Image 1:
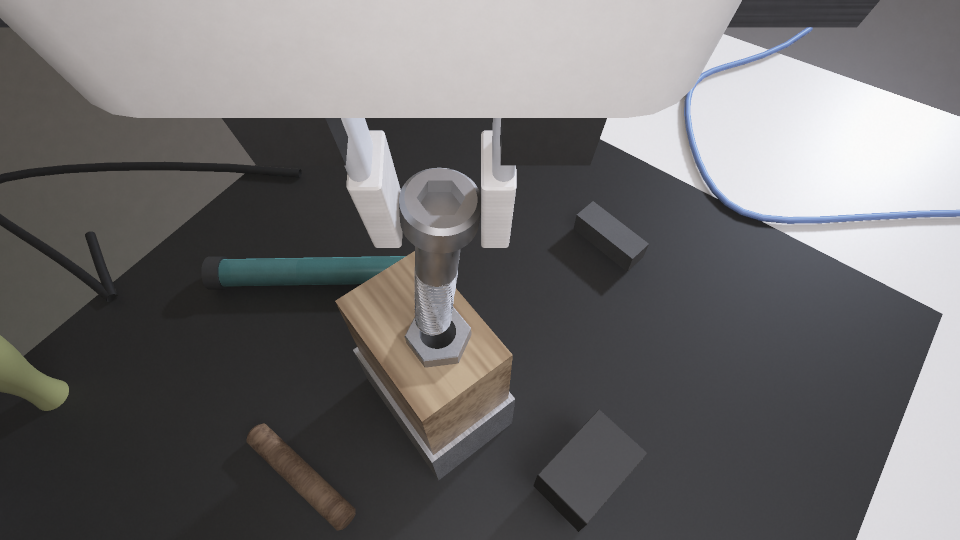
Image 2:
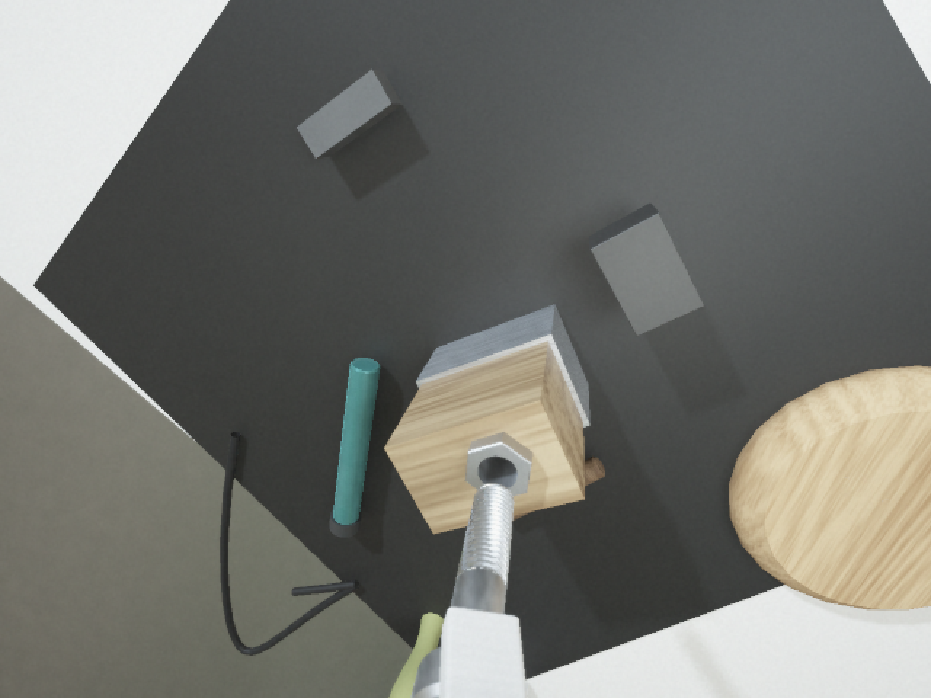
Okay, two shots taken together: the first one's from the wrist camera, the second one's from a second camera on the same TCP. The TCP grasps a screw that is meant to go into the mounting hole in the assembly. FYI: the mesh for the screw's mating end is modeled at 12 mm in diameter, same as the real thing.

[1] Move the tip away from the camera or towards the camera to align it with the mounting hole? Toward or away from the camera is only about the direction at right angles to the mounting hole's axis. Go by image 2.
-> Towards
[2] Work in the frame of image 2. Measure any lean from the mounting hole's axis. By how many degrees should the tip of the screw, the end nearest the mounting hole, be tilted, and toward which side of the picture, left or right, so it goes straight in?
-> 2° to the right
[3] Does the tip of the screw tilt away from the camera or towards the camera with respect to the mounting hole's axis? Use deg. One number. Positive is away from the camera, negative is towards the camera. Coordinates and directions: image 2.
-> 6
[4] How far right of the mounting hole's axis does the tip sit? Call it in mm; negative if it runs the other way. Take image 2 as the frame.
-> 0.8
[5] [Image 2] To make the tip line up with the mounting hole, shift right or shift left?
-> Left
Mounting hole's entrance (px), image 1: (437, 331)
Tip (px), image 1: (432, 319)
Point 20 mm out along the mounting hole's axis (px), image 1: (433, 305)
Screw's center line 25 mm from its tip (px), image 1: (435, 283)
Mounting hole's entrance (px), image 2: (497, 473)
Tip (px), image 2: (493, 500)
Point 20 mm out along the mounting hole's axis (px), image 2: (487, 517)
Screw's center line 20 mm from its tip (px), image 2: (487, 545)
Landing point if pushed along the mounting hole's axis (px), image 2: (499, 475)
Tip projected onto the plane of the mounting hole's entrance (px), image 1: (435, 333)
